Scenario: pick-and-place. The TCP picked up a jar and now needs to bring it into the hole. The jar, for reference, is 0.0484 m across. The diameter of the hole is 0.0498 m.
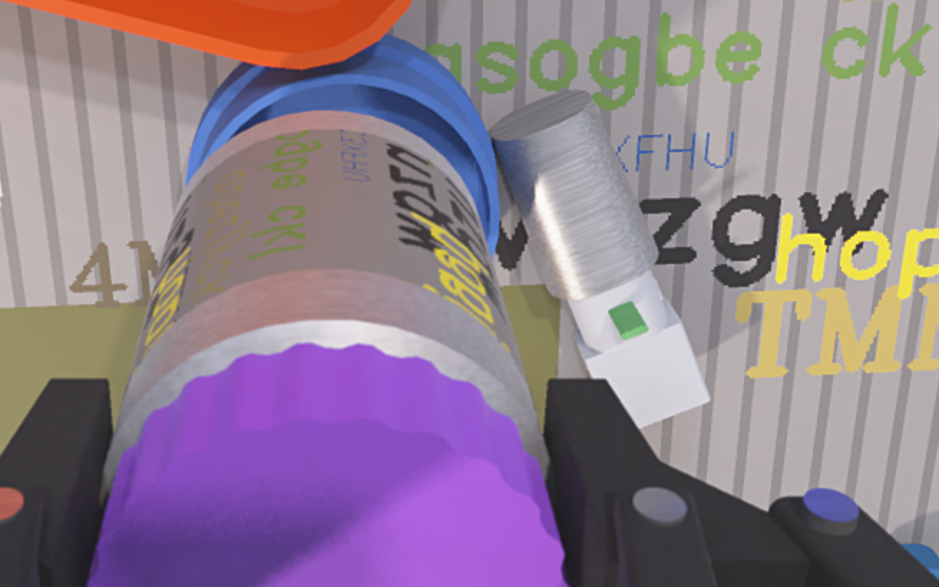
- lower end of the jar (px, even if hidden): (326, 251)
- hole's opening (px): (345, 223)
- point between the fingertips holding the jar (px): (328, 462)
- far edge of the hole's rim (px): (355, 351)
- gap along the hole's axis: 18 mm
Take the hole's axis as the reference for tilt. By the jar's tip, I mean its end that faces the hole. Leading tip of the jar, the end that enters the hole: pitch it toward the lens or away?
Away
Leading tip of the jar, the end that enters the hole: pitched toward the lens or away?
Toward the lens
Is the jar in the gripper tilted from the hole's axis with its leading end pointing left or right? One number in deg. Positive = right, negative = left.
1
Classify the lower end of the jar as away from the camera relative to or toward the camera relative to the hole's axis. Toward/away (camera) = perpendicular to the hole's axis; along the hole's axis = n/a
toward
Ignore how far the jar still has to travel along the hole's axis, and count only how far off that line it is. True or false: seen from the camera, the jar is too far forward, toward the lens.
True
